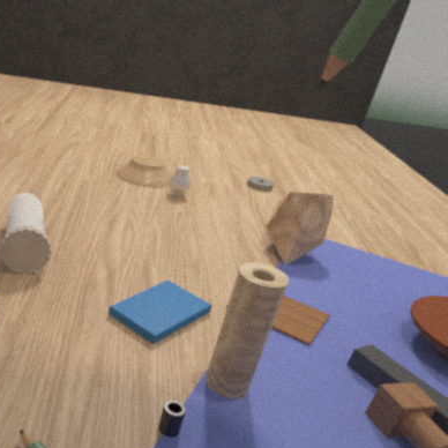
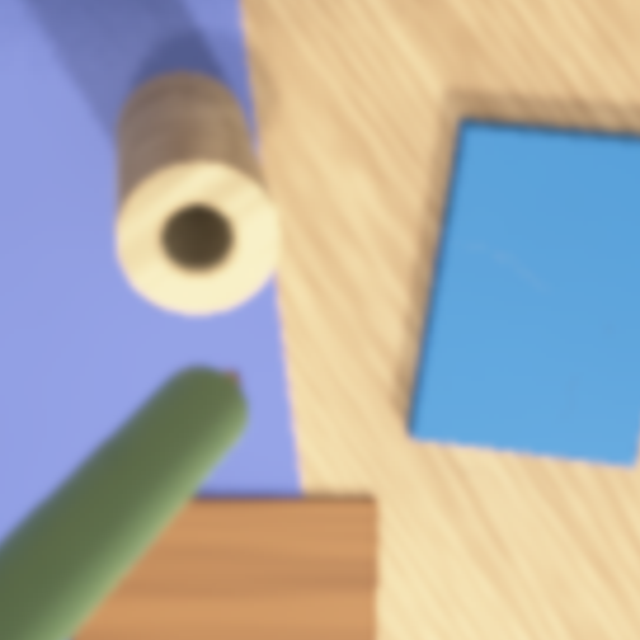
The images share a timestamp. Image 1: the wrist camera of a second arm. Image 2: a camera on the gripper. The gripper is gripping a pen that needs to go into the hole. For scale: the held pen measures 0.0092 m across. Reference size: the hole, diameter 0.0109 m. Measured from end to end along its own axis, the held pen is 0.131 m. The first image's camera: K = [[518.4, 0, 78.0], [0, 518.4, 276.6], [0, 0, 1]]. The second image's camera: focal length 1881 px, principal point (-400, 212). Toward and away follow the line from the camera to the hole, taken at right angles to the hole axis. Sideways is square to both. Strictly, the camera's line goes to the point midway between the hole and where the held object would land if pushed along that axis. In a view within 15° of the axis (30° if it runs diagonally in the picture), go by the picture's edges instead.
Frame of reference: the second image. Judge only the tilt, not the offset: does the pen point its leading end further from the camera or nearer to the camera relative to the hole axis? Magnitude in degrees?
further, 5°

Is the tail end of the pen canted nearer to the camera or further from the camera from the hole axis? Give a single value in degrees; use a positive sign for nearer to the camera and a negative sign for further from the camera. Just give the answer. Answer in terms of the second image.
5

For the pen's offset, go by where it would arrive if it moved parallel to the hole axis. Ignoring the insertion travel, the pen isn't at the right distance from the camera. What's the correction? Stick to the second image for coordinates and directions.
Move it farther from the camera.

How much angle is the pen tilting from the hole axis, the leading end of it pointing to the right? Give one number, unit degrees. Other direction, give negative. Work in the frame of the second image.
18

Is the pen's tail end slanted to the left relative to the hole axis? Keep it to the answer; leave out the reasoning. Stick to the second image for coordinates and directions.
yes
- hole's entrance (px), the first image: (263, 274)
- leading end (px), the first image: (320, 86)
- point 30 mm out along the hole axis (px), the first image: (282, 219)
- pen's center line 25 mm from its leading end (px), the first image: (364, 22)
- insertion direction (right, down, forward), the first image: [-0.11, 0.85, 0.51]
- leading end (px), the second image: (236, 374)
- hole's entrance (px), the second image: (197, 238)
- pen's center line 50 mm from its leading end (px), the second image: (77, 543)
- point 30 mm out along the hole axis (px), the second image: (206, 299)
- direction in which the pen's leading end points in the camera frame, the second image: [0.54, -0.22, 0.81]
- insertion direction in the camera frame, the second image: [0.25, -0.26, 0.93]
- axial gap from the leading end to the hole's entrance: 89.6 mm
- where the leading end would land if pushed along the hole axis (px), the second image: (198, 169)
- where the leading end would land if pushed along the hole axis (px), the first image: (254, 281)
